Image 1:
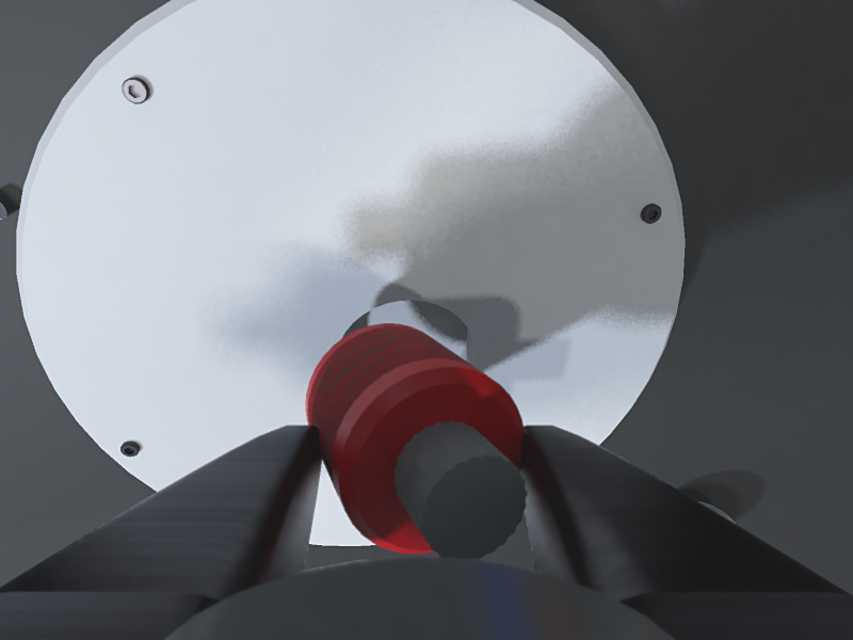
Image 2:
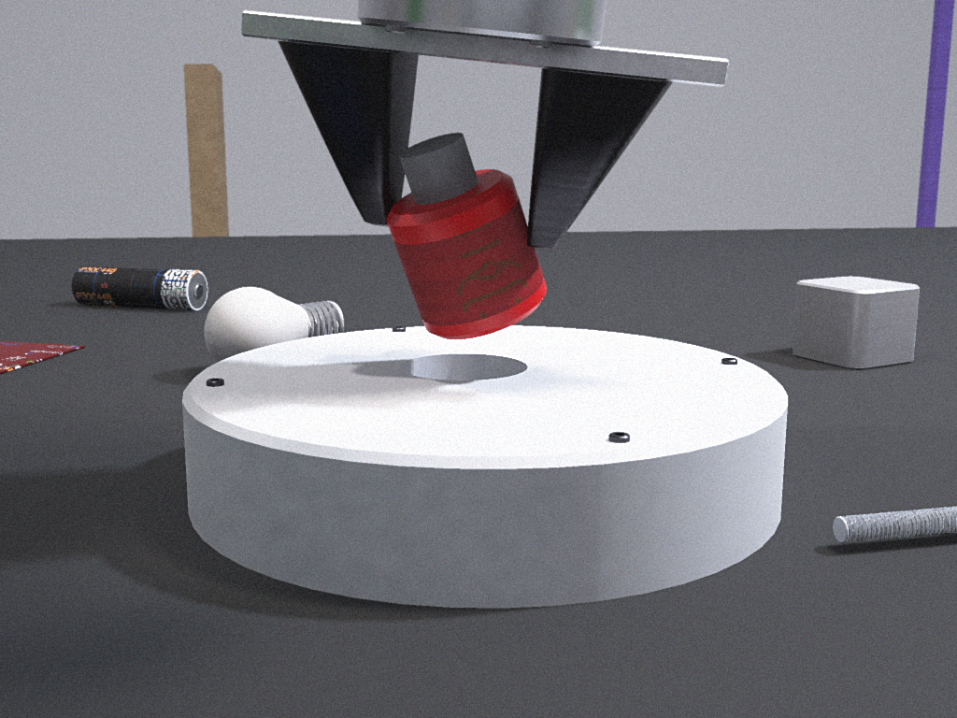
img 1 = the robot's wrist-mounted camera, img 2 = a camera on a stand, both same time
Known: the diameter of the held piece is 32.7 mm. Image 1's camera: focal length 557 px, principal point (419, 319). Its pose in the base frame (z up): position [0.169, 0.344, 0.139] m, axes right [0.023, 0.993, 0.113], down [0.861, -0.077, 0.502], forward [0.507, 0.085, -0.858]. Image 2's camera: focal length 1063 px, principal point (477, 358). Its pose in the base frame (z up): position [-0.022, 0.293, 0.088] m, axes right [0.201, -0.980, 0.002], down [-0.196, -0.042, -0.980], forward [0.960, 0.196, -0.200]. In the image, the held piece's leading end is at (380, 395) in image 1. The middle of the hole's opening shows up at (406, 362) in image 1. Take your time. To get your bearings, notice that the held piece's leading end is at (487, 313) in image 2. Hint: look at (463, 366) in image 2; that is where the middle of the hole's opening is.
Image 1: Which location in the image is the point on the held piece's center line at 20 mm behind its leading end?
(413, 434)
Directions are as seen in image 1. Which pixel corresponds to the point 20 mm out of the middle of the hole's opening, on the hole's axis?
(415, 417)
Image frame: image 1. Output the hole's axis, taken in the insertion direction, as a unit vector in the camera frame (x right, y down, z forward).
[-0.11, -0.50, 0.86]
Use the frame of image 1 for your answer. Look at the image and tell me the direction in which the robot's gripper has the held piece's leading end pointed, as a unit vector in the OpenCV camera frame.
[-0.36, -0.23, 0.91]
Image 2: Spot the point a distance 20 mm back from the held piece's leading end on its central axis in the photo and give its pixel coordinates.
(463, 242)
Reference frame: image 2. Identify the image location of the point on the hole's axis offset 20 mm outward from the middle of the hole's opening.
(463, 290)
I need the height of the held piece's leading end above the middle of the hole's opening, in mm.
15
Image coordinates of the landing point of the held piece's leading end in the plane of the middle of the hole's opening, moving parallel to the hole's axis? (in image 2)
(487, 369)
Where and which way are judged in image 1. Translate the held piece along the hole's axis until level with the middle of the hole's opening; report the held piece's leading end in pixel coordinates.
(377, 356)
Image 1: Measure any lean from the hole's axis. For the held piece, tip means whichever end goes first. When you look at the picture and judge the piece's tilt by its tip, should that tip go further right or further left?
The tip should go further right.
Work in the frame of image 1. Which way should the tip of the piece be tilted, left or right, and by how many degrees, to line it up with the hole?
Right, 16 degrees
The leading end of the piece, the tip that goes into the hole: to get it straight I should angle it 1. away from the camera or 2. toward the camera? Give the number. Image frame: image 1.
2
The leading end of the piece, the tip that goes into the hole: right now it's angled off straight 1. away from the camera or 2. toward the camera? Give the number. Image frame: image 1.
1
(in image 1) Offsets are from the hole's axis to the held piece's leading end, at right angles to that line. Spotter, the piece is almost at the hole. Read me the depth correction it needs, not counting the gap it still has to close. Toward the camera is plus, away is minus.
-3 mm
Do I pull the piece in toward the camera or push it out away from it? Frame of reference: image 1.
Push it out away from the camera, 3 mm.
